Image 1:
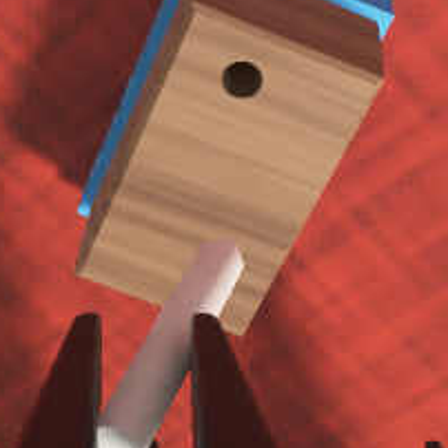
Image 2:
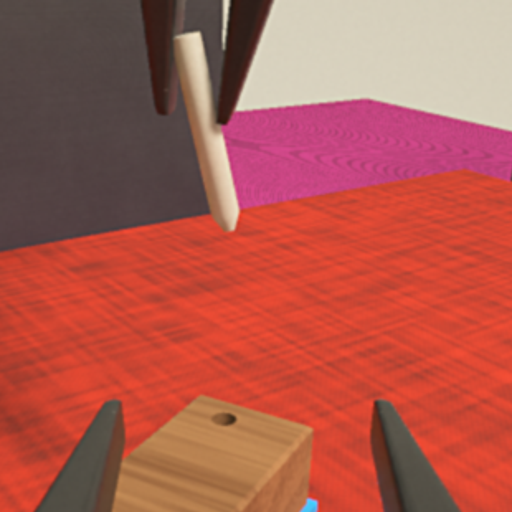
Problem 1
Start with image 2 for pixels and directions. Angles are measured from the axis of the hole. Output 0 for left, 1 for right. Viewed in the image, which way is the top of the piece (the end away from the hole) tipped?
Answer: 0
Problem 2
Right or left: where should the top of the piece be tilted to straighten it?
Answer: right
